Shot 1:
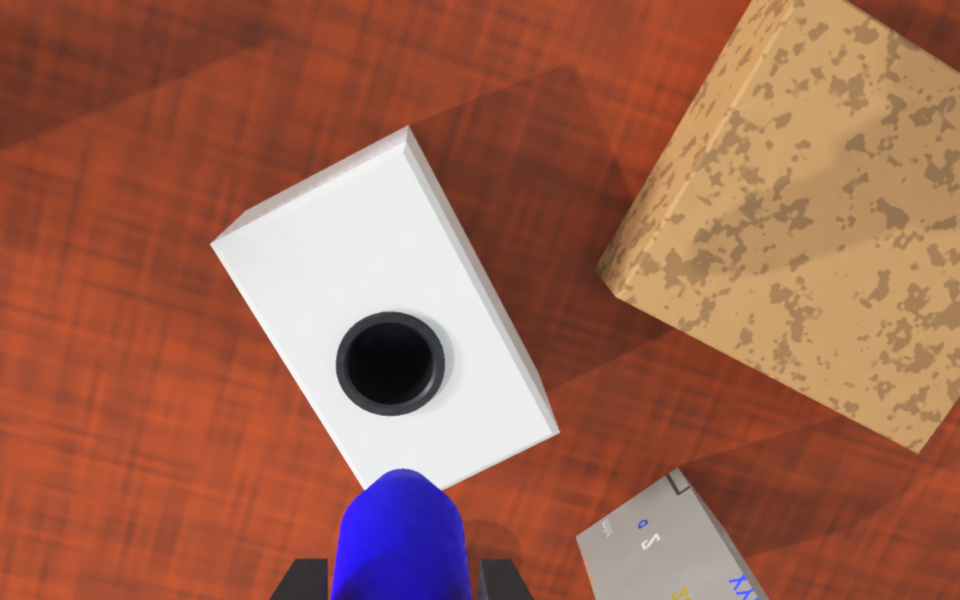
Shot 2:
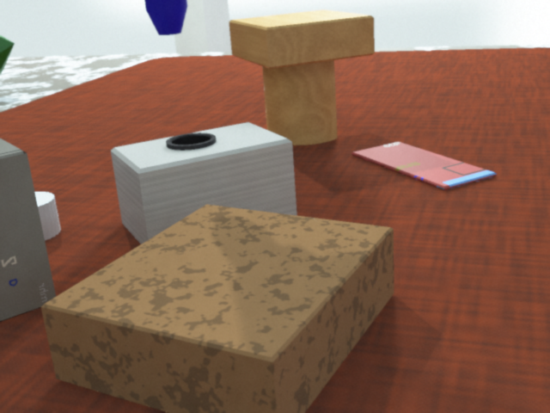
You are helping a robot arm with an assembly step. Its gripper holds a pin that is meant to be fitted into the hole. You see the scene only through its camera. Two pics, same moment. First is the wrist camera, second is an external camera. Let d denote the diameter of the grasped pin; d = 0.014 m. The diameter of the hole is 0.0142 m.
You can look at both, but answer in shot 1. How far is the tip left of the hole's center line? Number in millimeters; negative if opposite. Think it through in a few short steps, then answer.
Tip at (402, 496), hole at (390, 366)
Gap along the axis ≈ 37.7 mm
Pushed straight in, it lands at (406, 380)
Its miss has a component of 17.2 px right
Scale that way ≈ 6.08 px/mm
Offset = 17.2 / 6.08 = 2.8 mm
So: -2.8
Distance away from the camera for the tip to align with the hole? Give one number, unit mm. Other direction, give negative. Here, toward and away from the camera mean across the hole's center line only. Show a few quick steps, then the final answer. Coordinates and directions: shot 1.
Shot 1: tip at (402, 496), hole at (390, 366)
Shot 2: tip at (169, 33), hole at (190, 139)
Let g be the gap along the axis, d the offset away from shot 1's camera, and s the offset to the right in shot 1
s ≈ 2.8 mm
In shot 1 it looks 15.7 mm out along the axis: 0.36 g + 0.93 d - 0.03 s = 15.7
In shot 2 it looks 35.9 mm out along the axis: 0.97 g + 0.05 d - 0.24 s = 35.9
Solving: g = 37.6 mm, d = 2.4 mm
So: -2.4
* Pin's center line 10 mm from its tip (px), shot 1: (401, 542)
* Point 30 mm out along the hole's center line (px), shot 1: (382, 449)
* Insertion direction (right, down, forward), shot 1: [-0.07, -0.29, 0.96]
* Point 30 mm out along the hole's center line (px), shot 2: (181, 54)
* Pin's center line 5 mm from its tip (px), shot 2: (168, 18)
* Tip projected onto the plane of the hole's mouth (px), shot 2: (183, 141)
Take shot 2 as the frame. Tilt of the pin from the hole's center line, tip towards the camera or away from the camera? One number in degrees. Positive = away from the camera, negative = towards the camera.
1
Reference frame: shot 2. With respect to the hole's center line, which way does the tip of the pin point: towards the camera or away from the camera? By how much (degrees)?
1° away
